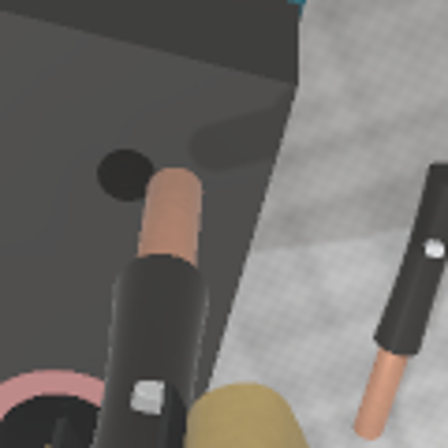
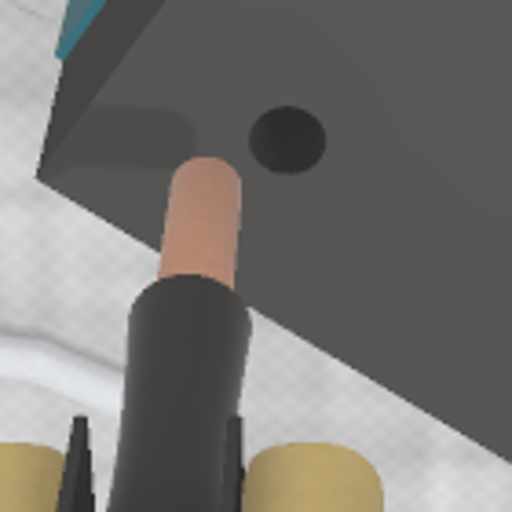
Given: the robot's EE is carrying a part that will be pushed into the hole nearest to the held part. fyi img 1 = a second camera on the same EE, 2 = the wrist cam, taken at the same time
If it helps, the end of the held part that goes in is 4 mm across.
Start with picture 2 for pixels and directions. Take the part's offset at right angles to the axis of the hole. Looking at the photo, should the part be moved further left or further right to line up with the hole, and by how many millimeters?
Further right, 4.4 mm
